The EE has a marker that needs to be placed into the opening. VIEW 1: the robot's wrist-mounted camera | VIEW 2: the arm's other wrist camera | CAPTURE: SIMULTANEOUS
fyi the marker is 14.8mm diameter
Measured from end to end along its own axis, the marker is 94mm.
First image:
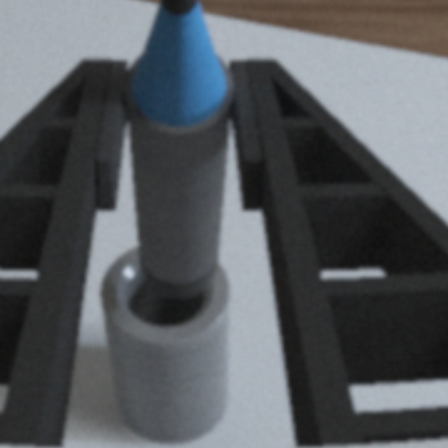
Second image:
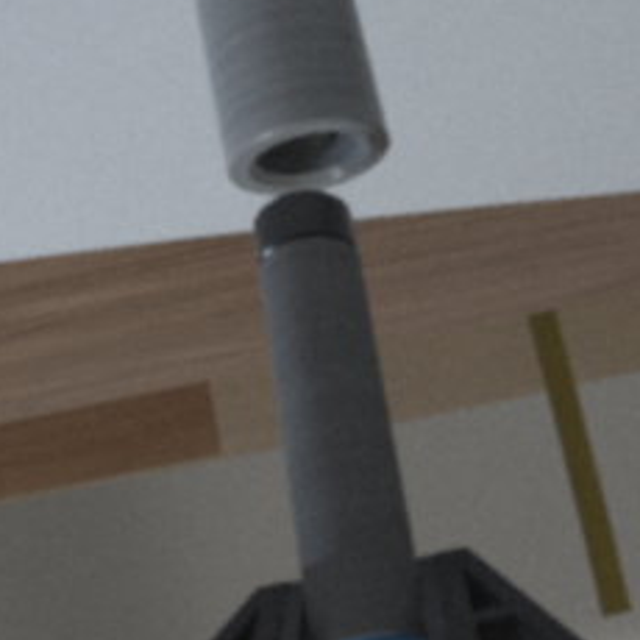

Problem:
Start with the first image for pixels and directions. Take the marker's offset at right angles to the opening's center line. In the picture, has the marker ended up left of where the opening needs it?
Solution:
No
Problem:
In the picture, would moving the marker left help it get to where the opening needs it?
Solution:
Yes
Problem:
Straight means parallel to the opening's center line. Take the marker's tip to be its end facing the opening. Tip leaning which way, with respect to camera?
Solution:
Away from the camera.
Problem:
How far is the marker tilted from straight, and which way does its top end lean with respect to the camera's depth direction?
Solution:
15 degrees, top end toward the camera
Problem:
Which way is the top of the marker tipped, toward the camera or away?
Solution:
toward
